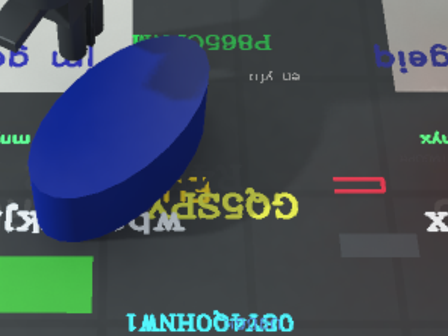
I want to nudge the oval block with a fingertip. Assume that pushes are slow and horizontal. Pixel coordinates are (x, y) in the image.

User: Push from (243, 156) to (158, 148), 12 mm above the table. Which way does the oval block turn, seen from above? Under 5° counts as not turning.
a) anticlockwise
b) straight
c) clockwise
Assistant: b

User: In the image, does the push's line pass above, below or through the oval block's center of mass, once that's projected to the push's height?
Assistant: Through it

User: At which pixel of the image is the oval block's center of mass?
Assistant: (121, 137)

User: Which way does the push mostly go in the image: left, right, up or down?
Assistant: left
